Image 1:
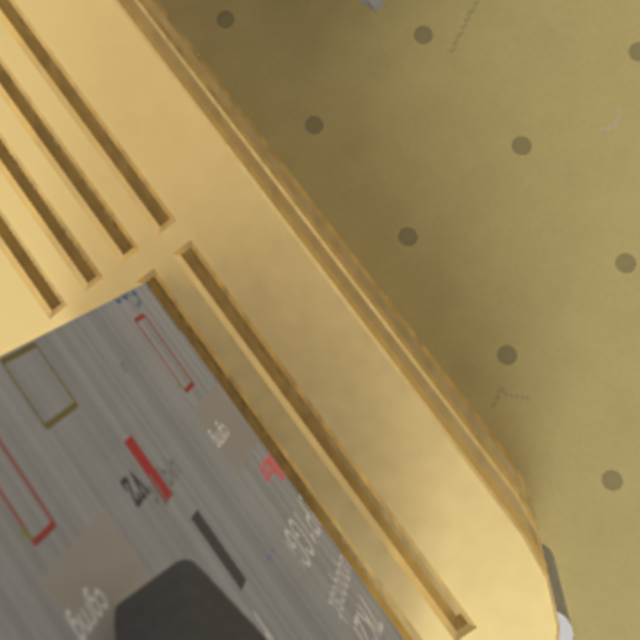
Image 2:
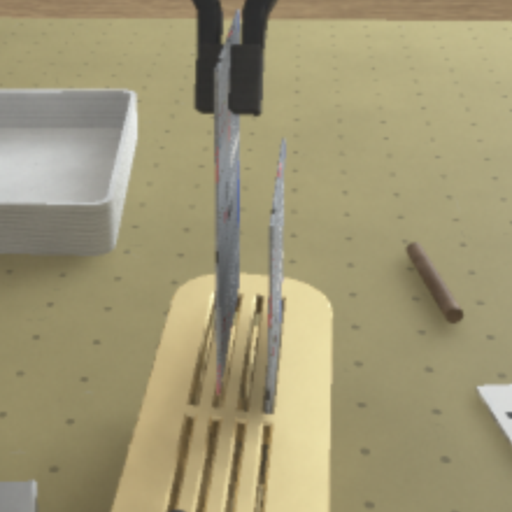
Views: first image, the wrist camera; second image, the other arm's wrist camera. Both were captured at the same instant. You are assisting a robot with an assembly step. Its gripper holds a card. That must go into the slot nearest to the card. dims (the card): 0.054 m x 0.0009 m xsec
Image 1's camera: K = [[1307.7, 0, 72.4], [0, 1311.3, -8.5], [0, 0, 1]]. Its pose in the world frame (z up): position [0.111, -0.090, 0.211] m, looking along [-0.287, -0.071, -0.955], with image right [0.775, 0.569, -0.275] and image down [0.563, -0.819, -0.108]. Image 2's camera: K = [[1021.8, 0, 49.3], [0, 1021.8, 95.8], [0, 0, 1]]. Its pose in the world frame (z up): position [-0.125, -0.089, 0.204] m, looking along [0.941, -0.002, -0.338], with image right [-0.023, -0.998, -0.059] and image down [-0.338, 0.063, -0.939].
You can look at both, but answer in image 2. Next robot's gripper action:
It's lined up and straight, so slide it straight in.

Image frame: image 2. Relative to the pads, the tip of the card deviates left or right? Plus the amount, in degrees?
0°
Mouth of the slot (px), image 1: (278, 461)
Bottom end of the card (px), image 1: (274, 465)
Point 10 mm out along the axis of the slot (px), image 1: (267, 480)
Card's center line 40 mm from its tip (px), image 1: (223, 568)
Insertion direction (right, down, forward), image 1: [0.27, 0.11, 0.96]
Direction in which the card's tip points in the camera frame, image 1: [0.27, 0.10, 0.96]
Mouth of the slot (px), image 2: (228, 345)
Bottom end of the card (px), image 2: (228, 336)
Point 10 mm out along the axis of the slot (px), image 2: (228, 314)
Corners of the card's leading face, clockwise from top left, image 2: (235, 289), (239, 289), (220, 392), (216, 392)
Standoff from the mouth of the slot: 2.9 mm
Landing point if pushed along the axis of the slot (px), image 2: (228, 345)
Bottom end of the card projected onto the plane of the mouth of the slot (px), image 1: (277, 460)
